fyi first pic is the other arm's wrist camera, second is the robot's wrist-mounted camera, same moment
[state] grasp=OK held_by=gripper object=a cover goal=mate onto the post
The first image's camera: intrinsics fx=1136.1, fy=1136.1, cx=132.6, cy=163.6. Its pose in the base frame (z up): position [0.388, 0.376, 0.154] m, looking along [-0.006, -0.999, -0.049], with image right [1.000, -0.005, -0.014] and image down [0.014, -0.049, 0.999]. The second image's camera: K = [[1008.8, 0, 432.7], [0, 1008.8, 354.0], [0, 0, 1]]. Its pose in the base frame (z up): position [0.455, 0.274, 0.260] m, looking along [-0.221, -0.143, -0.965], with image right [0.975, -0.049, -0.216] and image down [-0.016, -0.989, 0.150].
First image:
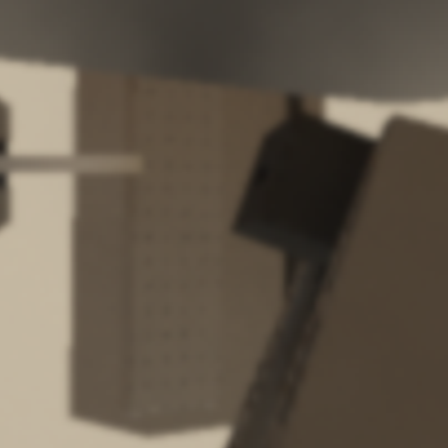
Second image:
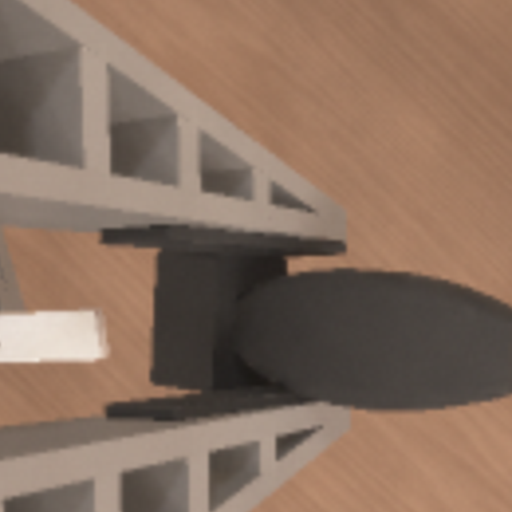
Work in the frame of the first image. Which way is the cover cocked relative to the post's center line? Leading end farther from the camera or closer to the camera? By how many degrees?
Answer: 4° closer
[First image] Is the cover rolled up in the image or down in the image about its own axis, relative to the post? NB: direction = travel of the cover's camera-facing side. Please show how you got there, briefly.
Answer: Across its leading end, its midline runs from [243, 227] to [280, 120]
Matched to the post, that would run from [241, 227] to [281, 119]
So it's rolled about 9° up in the image
=> Up
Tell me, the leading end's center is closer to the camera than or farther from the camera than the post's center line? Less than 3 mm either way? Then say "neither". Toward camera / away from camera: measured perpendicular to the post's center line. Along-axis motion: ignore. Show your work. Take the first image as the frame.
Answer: The first image: leading end at [261, 173], post at [141, 164]
The second image: leading end at [188, 317], post at [101, 334]
Let g be the gap along the axis, d the offset away from the first image's camera, and s the offset downward in the first image
s ≈ 1.0 mm
In the first image it looks 12.1 mm out along the axis: 1.0 g + 0.01 d = 12.1
In the second image it looks -1.6 mm across the axis (down is positive): 0.99 d + 0.15 s = -1.6
Solving: g = 12.1 mm, d = -1.8 mm
=> neither
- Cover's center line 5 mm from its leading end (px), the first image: [308, 191]
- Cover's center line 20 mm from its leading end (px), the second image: [321, 332]
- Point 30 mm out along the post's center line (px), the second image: [336, 324]
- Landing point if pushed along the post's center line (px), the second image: [95, 321]
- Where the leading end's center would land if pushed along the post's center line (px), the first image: [140, 173]
